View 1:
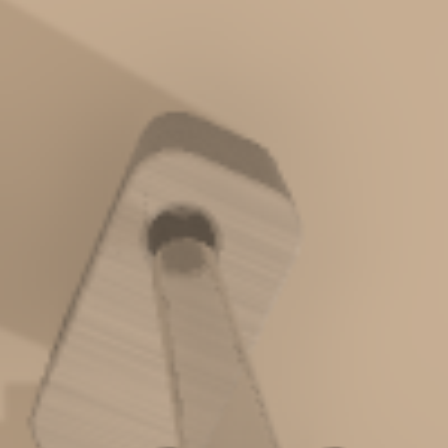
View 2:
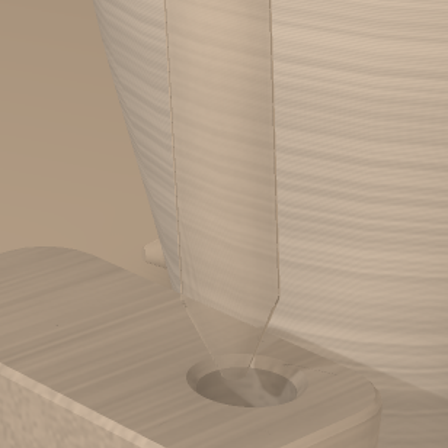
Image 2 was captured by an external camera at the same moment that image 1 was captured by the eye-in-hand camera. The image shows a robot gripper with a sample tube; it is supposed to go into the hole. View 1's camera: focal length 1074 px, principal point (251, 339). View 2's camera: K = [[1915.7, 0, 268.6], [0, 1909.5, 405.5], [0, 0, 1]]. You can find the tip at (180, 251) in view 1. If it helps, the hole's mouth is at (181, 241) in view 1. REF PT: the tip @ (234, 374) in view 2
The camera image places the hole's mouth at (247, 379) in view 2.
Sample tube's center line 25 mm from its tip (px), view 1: (192, 301)
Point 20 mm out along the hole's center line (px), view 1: (180, 271)
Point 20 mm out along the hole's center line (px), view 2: (257, 223)
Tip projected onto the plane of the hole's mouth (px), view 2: (234, 376)
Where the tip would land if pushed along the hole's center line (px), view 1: (180, 251)
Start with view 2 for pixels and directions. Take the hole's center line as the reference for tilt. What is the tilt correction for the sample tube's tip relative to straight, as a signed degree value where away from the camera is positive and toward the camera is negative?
-3°
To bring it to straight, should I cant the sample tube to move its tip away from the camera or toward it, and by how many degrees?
Tip toward the camera, 3°
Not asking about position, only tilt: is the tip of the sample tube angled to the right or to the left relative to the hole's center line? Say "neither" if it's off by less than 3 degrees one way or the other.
Right
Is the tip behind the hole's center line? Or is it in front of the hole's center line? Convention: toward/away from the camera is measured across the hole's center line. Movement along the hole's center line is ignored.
Behind
